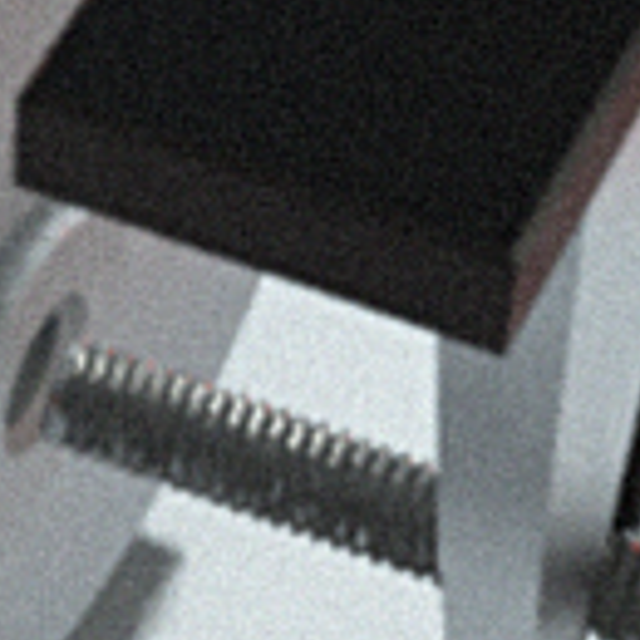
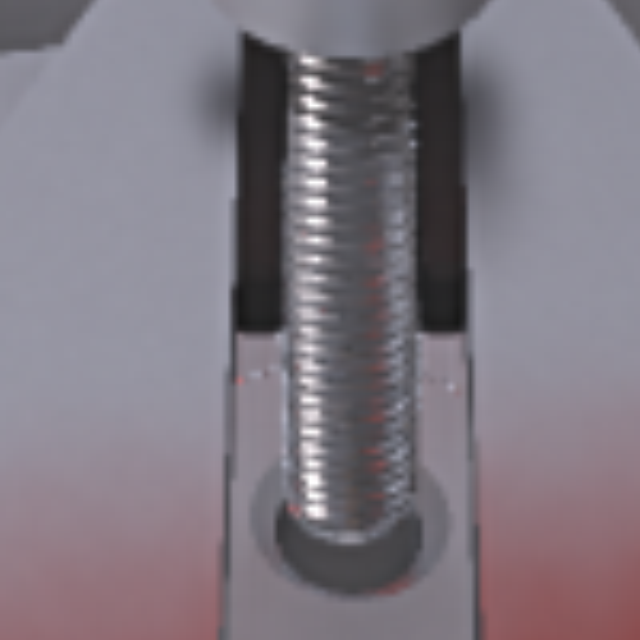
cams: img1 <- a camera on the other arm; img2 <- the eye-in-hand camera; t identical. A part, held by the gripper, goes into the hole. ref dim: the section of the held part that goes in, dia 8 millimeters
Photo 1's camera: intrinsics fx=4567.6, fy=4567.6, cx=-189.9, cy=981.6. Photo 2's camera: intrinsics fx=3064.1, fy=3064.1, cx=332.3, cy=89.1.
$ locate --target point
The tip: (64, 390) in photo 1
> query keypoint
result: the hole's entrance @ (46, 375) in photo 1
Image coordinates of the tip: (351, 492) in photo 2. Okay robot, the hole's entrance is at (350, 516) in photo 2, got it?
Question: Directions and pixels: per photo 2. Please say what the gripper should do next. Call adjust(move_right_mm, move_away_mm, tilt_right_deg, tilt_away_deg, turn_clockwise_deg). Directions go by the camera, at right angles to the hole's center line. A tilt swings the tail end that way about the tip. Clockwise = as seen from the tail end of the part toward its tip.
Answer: adjust(0.1, -0.7, 4, -1, 0)
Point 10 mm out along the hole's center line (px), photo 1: (178, 430)
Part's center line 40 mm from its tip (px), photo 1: (626, 594)
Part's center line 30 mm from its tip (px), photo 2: (351, 137)
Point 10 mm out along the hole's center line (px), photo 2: (361, 411)
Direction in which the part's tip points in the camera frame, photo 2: [0.00, 0.70, 0.71]
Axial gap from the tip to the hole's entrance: 1.4 mm
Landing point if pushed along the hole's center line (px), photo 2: (349, 506)
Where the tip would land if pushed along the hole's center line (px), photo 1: (46, 382)
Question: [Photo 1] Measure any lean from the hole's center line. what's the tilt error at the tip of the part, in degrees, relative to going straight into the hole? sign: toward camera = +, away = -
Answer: +2.9°
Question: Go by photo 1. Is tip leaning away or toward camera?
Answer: toward
